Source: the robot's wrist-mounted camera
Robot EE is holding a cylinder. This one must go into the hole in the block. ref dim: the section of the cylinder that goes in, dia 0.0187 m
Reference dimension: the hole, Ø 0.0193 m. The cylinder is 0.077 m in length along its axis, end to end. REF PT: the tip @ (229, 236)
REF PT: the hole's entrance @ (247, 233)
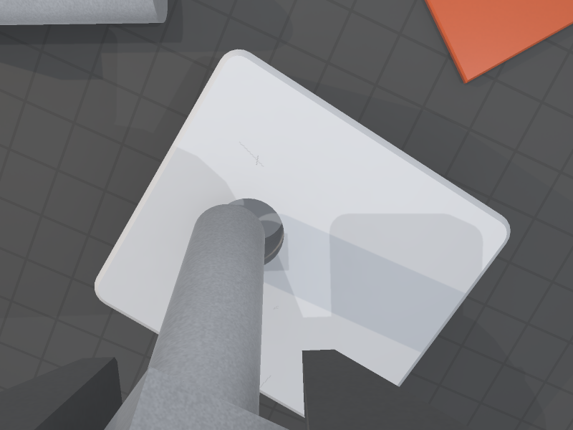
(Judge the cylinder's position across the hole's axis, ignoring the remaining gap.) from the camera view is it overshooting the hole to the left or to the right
to the left
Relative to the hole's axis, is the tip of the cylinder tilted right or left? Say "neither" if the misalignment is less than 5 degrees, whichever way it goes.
neither
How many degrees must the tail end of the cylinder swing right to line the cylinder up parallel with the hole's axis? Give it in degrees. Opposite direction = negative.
-1
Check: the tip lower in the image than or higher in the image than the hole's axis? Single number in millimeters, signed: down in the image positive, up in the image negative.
-0.2
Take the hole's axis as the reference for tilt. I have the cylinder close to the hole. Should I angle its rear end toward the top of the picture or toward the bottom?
Top
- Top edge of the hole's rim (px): (247, 198)
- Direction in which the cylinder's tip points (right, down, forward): [-0.01, -0.45, 0.89]
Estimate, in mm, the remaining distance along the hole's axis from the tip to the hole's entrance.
Can't tell exactly when looking along the axis: roughly 0 to 9 mm. A side view would help.
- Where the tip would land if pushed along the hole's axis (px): (230, 233)
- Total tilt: 16 degrees
